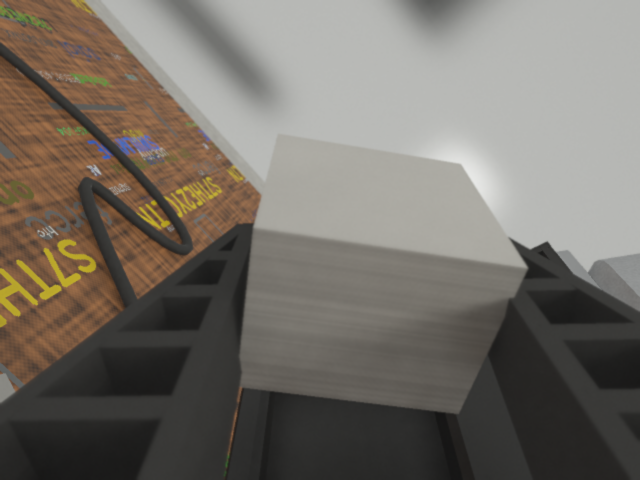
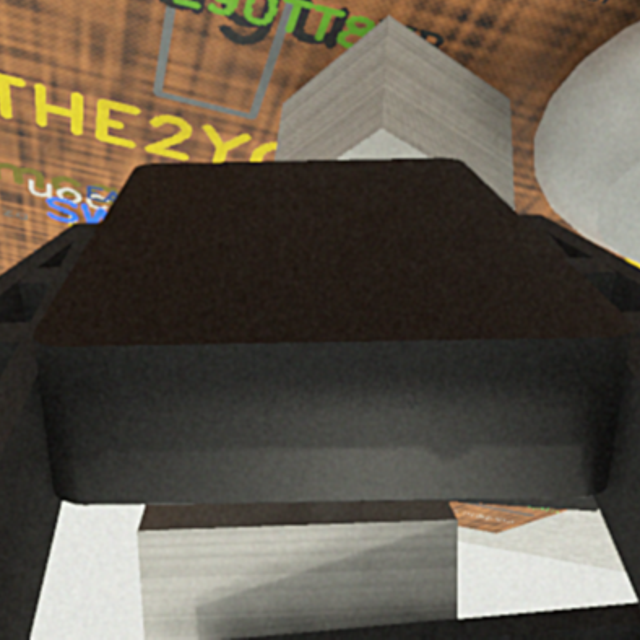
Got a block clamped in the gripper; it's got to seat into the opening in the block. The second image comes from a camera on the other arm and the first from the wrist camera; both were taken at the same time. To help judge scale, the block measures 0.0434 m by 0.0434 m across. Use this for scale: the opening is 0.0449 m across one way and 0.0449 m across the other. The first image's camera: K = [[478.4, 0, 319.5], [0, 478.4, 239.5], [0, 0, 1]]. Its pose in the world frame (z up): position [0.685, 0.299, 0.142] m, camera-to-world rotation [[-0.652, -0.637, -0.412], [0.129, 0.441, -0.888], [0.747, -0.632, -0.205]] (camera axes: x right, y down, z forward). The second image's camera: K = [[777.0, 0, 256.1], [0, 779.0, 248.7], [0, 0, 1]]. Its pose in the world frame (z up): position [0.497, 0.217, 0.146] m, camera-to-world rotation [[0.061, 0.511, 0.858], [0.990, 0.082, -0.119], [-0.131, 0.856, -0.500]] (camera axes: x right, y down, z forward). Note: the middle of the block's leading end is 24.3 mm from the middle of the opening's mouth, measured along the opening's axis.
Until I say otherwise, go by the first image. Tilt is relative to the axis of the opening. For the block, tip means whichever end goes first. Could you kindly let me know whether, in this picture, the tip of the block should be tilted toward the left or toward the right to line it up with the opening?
The tip should be tilted toward the right.

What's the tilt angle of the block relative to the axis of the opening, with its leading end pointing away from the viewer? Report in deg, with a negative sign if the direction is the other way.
1

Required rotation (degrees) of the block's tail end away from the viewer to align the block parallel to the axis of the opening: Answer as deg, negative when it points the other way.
1

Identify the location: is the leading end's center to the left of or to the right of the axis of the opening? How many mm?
2.6 mm left

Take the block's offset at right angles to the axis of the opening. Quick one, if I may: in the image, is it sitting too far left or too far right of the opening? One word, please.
left

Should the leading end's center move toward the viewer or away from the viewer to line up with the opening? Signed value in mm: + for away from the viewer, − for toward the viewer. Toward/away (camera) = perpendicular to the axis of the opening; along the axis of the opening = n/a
-2.6
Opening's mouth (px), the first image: [355, 407]
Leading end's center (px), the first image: [345, 324]
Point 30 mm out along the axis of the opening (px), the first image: [356, 312]
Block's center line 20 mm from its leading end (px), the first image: [363, 252]
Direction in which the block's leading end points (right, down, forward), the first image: [-0.16, 0.84, 0.51]
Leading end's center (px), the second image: [290, 457]
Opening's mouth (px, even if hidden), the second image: [308, 328]
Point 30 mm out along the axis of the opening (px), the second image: [308, 496]
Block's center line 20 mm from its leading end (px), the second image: [295, 571]
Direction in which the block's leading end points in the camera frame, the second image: [-0.04, -0.99, -0.16]
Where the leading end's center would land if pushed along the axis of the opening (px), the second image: [290, 321]
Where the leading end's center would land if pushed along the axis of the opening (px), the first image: [345, 398]
